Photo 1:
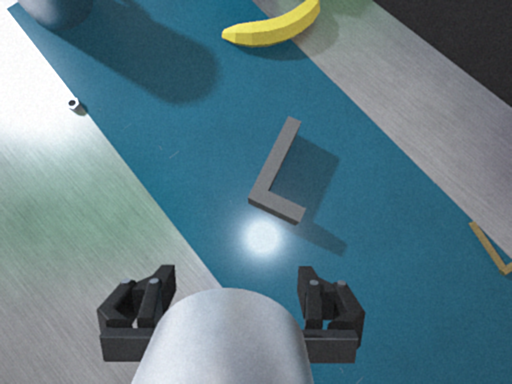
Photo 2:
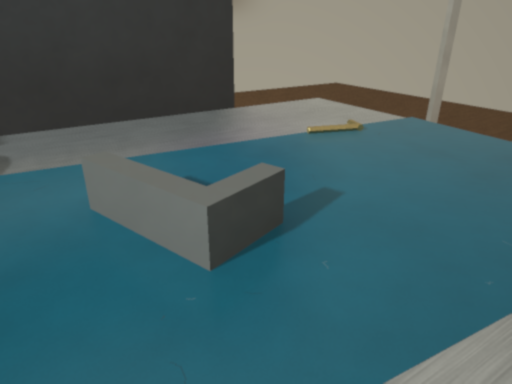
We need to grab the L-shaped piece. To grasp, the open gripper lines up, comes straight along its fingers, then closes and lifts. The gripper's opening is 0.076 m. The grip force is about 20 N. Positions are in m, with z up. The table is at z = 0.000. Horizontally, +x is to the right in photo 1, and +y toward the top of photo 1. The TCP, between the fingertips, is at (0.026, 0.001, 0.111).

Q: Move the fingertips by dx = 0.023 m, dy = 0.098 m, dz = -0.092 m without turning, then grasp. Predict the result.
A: It's held firmly, and lifts cleanly.

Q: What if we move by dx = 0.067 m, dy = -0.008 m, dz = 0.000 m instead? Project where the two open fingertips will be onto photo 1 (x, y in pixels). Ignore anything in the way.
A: (283, 290) and (405, 292)

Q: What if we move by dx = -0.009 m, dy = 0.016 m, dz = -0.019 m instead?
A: (171, 252) and (280, 253)

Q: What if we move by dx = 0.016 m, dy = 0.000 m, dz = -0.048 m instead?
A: (212, 273) and (309, 274)

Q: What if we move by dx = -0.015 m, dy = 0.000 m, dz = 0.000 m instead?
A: (152, 277) and (274, 279)
